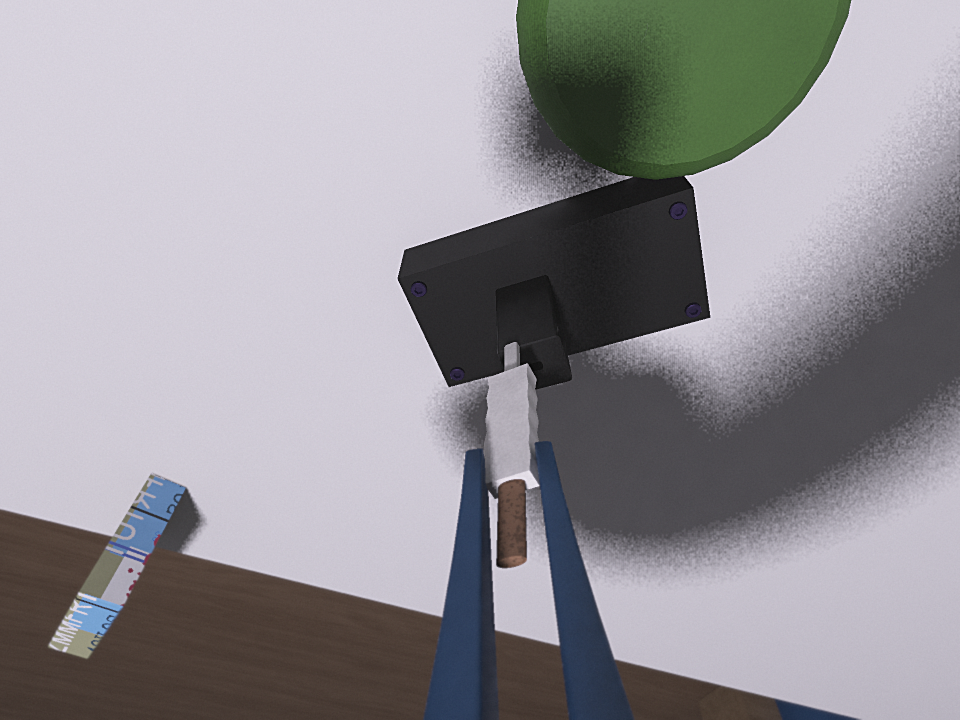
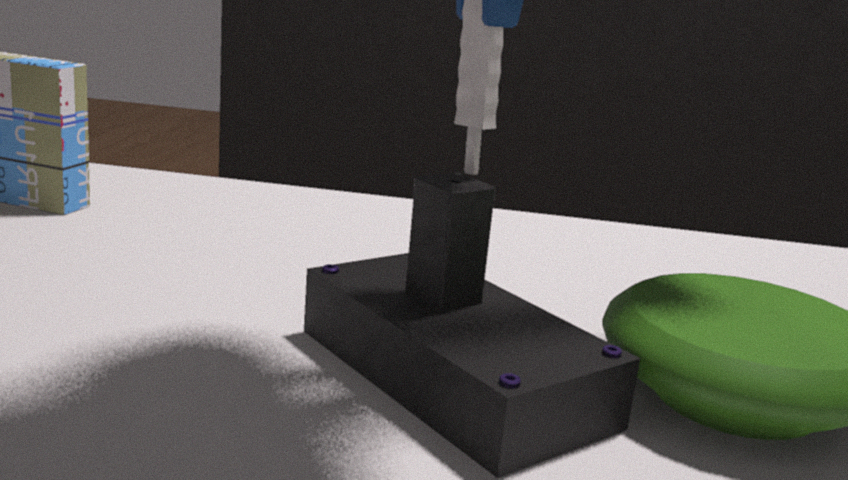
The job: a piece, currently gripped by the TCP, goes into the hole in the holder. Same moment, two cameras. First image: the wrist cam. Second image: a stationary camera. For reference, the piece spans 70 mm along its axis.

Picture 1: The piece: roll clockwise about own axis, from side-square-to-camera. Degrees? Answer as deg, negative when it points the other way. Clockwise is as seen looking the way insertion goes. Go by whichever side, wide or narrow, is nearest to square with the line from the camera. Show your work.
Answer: Across its tip, its midline runs from [505, 349] to [518, 344]
Square to the camera, that would run from [505, 346] to [519, 346]
So it's rolled about 25° anticlockwise
=> -25
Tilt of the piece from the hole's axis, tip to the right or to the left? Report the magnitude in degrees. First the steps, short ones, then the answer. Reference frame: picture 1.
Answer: Tip at [512, 346]
50 mm back along its center line: [511, 481]
If it were straight, that would be at [521, 479]
The difference has a component of 9.7 px to the left
At about 4.67 px/mm, that's 9.7 / 4.67 = 2.1 mm
Its tail end leans asin(2.1 / 50) = 2° that way, so its tip points to the right
=> Right, 2°
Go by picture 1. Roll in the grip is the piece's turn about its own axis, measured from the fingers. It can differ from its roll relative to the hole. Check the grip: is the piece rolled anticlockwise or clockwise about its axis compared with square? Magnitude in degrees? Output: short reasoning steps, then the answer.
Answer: Across its tip, its midline runs from [505, 349] to [518, 344]
Square in the fingers, that would run from [505, 347] to [519, 346]
So it's rolled about 19° anticlockwise
=> Anticlockwise, 19°
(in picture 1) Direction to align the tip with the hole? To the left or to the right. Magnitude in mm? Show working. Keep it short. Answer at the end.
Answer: Tip at [512, 346], hole at [535, 366]
Gap along the axis ≈ 0.8 mm
Pushed straight in, it lands at [512, 345]
Its miss has a component of 21.4 px to the left
Scale that way ≈ 3.5 px/mm
Offset = 21.4 / 3.5 = 6.1 mm
=> Right, 6.1 mm
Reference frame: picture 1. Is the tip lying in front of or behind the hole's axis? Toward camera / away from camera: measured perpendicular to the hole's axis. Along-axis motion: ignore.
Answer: In front
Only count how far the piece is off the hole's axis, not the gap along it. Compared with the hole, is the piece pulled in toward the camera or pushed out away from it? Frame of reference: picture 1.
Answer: Pulled in
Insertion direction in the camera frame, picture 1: [0.00, -0.59, 0.81]
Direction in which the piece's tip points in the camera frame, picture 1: [0.04, -0.60, 0.80]
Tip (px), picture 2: [471, 173]
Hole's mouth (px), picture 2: [455, 181]
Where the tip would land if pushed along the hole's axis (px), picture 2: [470, 175]
